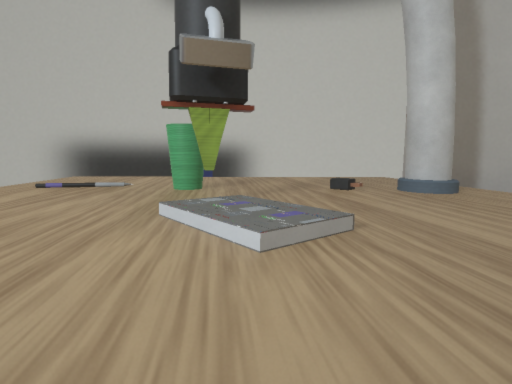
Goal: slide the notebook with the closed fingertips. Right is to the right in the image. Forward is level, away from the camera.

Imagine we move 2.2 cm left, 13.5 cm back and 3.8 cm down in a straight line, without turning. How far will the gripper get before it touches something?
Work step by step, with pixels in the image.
Path of the gripper's tip: (209, 170) to (155, 227)
Height above the table: 3.7 cm to -0.2 cm
After 9.3 cm, a finger hits the notebook at (174, 202).
Answer: About 9.3 cm
